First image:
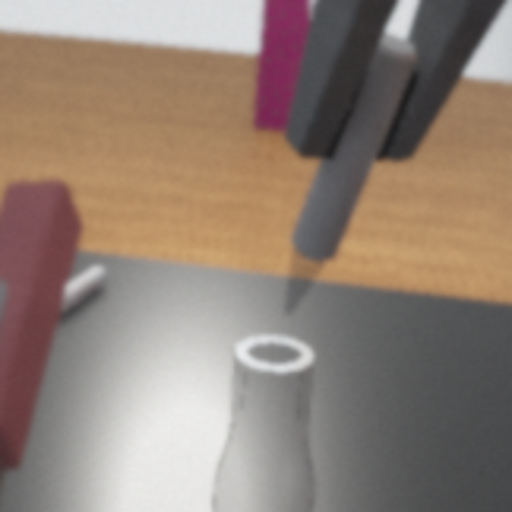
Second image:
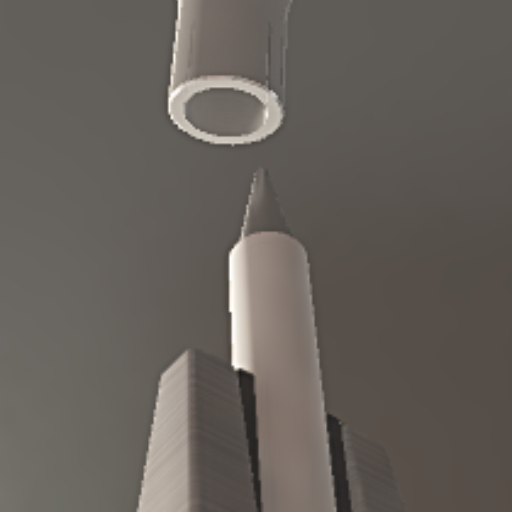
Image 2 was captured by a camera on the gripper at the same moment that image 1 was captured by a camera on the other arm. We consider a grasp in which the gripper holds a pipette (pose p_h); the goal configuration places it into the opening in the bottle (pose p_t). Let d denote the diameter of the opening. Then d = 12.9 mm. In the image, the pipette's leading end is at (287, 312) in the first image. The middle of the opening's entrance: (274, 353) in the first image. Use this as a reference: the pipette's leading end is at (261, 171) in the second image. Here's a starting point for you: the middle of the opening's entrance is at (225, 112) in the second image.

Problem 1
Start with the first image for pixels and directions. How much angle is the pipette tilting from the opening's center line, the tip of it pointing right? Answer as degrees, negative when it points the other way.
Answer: -14
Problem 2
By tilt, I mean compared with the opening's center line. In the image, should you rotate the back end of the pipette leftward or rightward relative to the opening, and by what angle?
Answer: Leftward, 14°
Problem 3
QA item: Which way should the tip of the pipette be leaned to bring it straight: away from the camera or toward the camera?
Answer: The tip should be leaned 11° toward the camera.
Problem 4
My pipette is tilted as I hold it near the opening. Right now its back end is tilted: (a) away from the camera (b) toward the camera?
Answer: b
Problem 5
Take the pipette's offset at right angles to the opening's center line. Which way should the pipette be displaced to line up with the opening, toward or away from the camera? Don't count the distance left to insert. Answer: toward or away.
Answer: away
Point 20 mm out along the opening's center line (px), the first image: (281, 268)
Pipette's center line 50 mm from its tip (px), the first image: (367, 110)
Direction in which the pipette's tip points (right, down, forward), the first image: [-0.32, 0.82, 0.48]
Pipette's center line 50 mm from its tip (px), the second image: (285, 482)
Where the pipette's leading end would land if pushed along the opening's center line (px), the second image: (264, 96)
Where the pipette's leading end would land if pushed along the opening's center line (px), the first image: (282, 367)
